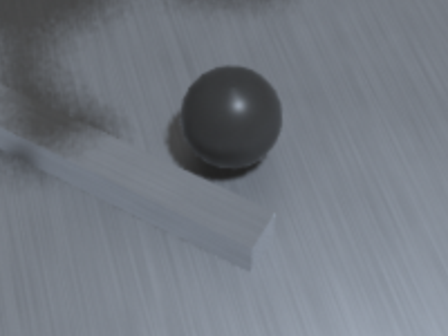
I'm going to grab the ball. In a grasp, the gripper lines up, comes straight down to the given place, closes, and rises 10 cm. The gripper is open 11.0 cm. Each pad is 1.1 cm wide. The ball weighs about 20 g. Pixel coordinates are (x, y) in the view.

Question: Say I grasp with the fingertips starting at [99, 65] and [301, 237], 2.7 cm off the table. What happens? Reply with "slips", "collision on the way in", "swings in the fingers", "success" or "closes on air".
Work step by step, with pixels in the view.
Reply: Way in: clear.
The fingers overlap it by 0.1 cm from their tips.
They meet a corner or a slope.
That's too steep for friction to hold.
Answer: slips
